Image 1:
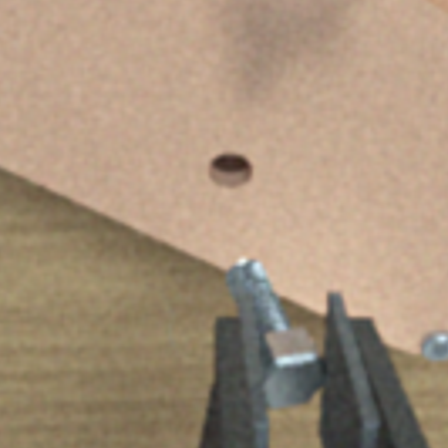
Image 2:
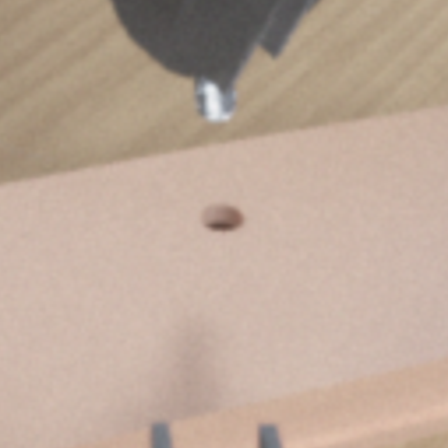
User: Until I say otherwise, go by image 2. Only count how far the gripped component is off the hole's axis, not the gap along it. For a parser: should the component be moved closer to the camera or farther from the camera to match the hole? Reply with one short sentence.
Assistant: It should be moved farther from the camera.
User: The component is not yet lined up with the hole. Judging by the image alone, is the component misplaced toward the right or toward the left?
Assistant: Toward the left
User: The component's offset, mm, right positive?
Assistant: -2.3 mm
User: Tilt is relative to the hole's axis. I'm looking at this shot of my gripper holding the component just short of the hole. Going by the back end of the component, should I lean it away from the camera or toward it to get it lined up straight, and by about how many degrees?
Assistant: Away from the camera, 17°
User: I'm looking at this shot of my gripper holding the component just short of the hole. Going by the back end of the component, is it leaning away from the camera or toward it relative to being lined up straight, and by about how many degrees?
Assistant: Toward the camera, 17°
